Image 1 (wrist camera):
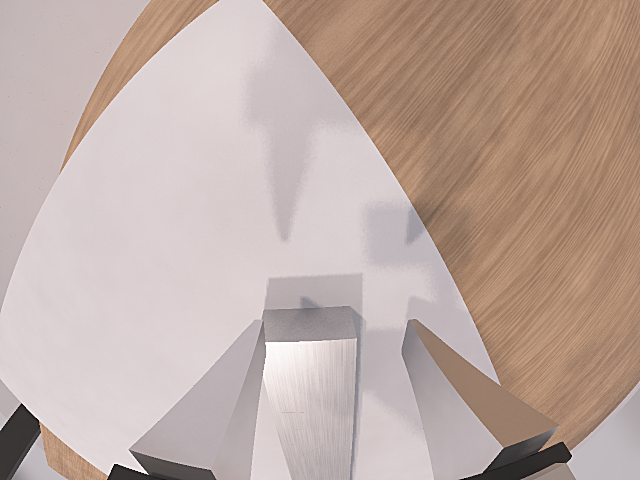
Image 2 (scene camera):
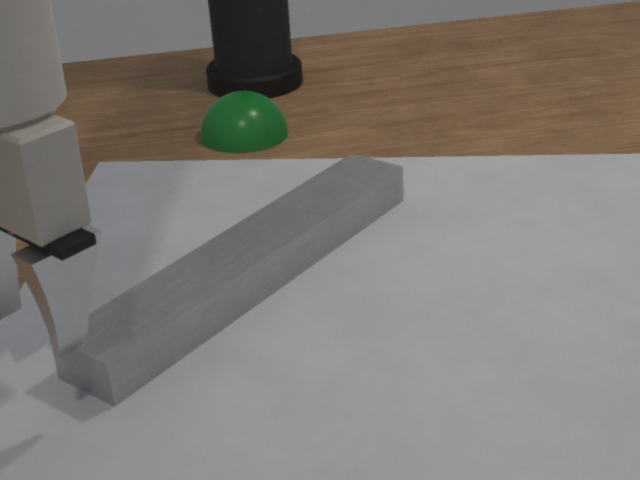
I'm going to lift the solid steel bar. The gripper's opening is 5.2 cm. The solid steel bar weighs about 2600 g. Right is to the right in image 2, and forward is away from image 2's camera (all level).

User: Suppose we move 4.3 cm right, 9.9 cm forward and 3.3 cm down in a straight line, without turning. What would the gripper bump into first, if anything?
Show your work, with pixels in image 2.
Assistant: Path of the gripper's tip: (38, 332) to (158, 283)
Height above the table: 4.1 cm to 0.8 cm
After 4.9 cm, a finger hits the solid steel bar at (135, 318).
Answer: The solid steel bar
